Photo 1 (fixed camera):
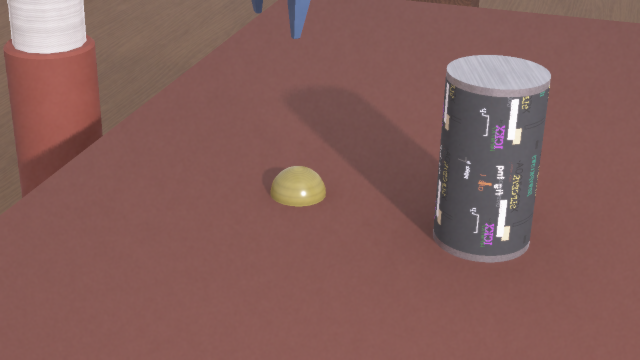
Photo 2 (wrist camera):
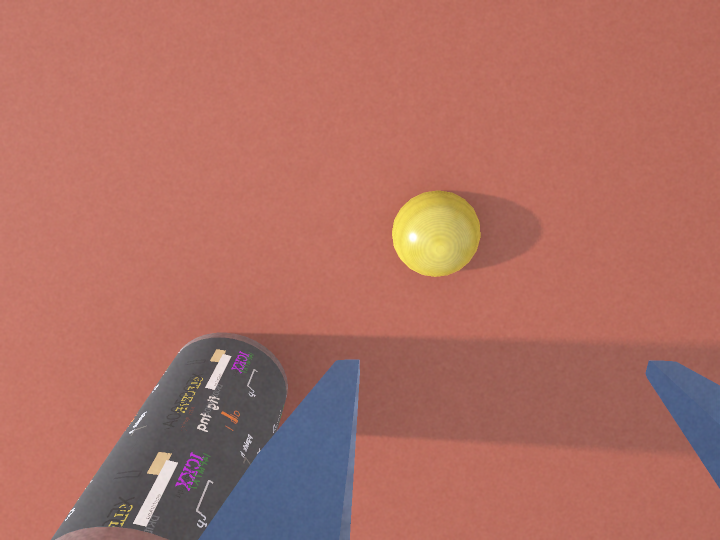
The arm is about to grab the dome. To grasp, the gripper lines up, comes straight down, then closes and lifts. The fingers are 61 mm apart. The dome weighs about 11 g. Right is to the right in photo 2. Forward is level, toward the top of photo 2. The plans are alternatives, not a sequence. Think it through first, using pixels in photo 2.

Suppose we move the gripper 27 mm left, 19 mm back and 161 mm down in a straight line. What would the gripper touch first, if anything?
Path of the gripper's tip: (501, 366) to (380, 215)
Height above the table: 133 mm to -29 mm
After 118 mm, a finger hits the dome at (466, 238).
Answer: The dome

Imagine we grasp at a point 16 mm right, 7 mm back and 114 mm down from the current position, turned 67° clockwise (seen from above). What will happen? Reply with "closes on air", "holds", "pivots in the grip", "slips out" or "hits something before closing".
Open fingertips: (454, 161) and (501, 283)
Their height above the table: 19 mm
Way in: clear.
Between the pads: nothing. They close 7 mm short of it.
Answer: closes on air
